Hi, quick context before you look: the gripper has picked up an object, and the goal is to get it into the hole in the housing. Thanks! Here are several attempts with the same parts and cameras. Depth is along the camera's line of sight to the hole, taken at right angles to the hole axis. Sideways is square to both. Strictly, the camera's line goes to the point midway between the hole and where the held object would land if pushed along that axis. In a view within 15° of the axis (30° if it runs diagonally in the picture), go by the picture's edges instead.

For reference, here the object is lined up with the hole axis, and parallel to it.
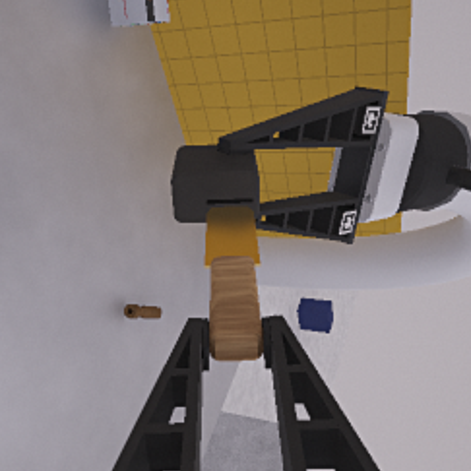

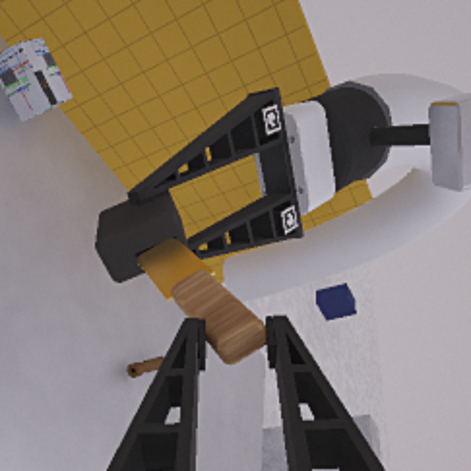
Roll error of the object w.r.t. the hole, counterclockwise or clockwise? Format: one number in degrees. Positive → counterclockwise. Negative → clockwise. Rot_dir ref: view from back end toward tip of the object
2
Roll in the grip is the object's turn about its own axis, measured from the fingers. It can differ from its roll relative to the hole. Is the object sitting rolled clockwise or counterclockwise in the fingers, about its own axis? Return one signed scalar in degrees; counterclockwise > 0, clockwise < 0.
22
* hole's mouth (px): (156, 247)

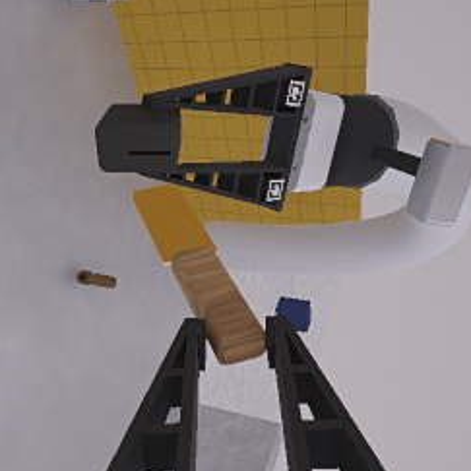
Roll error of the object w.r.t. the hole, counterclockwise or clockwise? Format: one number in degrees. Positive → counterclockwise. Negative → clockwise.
3
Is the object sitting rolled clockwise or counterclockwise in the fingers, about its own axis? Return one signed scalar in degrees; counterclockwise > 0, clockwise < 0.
-1
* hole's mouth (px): (148, 152)
